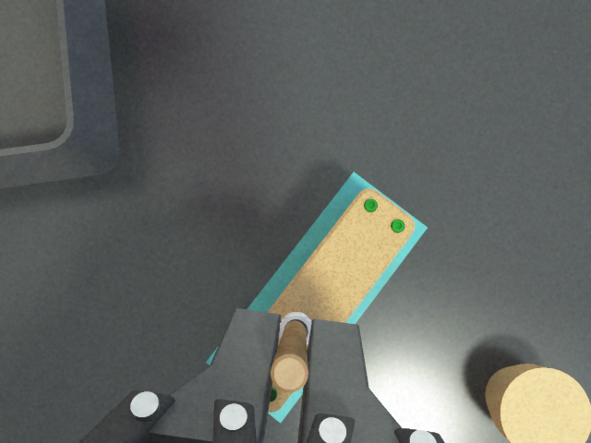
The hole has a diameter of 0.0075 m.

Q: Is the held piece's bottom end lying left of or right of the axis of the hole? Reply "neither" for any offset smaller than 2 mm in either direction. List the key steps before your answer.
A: Tip at (294, 331), hole at (295, 331)
Gap along the axis ≈ 1.5 mm
Pushed straight in, it lands at (294, 331)
Its miss has a component of 1.1 px left
Scale that way ≈ 3.31 px/mm
Offset = 1.1 / 3.31 = 0.3 mm
Answer: neither
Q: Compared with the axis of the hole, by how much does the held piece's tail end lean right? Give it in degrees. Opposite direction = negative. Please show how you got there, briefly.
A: Tip at (294, 331)
50 mm back along its center line: (290, 363)
If it were straight, that would be at (292, 363)
The difference has a component of 1.4 px left
At about 5.13 px/mm, that's 1.4 / 5.13 = 0.3 mm
Its tail end leans asin(0.3 / 50) = 0° that way
Answer: 0
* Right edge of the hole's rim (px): (308, 331)
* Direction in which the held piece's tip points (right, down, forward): [0.01, 0.11, 0.99]
